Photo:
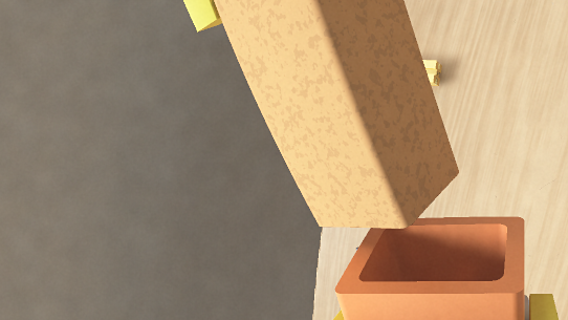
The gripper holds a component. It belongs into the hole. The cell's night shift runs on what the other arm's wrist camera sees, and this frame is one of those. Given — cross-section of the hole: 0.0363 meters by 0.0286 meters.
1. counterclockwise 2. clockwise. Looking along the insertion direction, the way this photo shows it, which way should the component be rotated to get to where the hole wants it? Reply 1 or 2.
1
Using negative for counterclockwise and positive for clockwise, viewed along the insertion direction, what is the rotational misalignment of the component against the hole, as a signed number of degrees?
+23°
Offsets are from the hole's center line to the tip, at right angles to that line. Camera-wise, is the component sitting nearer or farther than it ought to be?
farther
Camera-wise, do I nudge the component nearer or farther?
nearer
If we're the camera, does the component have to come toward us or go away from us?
toward us
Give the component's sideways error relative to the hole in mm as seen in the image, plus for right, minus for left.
-11.4 mm
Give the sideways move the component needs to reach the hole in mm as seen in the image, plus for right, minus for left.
+11.4 mm
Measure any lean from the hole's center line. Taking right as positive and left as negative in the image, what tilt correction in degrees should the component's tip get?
-13°
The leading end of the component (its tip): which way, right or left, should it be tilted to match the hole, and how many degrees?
Left, 13°
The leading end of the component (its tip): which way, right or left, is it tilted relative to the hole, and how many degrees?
Right, 13°
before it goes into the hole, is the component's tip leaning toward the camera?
no
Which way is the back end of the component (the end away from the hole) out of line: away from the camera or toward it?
Toward it
